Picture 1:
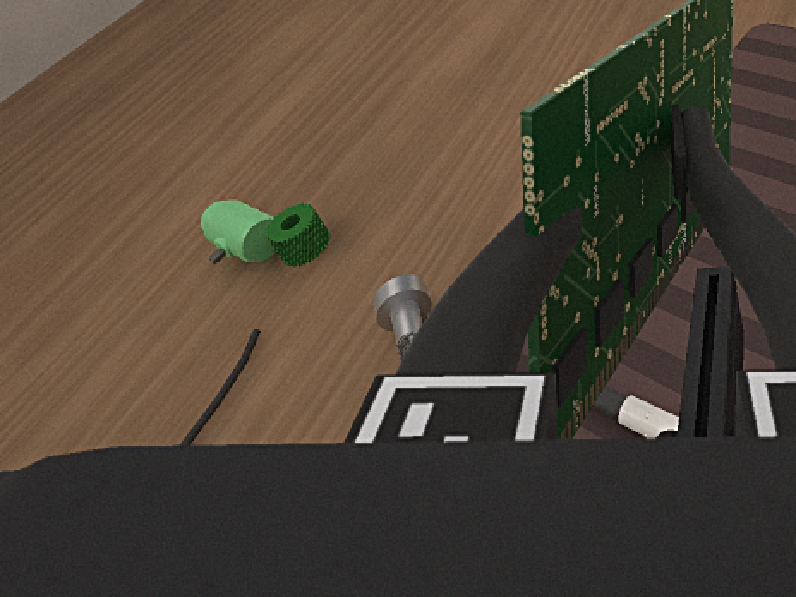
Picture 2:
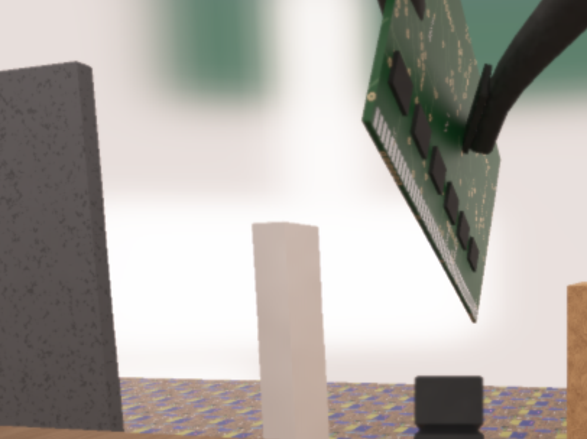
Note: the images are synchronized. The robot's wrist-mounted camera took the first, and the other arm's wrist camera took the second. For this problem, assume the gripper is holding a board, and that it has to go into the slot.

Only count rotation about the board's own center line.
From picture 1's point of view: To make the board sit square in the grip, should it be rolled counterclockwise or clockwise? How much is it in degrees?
counterclockwise, 21°
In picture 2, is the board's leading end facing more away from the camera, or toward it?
toward
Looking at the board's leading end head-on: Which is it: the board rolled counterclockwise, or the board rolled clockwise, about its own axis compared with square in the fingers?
counterclockwise
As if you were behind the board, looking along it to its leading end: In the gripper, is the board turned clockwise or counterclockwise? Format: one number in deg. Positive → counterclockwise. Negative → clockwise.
-21
